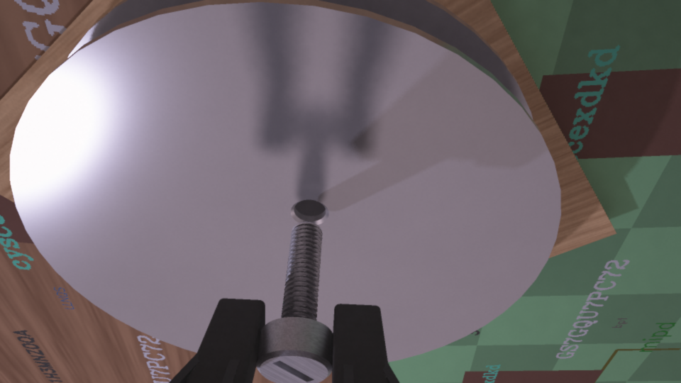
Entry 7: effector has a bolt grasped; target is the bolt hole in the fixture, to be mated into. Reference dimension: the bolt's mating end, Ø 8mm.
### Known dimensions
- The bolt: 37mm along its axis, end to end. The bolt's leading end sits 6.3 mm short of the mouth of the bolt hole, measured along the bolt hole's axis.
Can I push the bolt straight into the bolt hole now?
Yes. It's lined up and straight, so guide it straight in.
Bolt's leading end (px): (307, 231)
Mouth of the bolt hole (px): (309, 213)
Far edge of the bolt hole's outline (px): (308, 223)
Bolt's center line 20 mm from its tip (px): (300, 299)
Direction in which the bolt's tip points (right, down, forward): [0.02, -0.71, 0.71]
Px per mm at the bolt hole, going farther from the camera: 2.6
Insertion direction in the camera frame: [0.02, -0.71, 0.71]
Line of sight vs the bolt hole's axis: 47°
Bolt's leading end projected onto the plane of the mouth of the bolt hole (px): (308, 213)
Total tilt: 0°
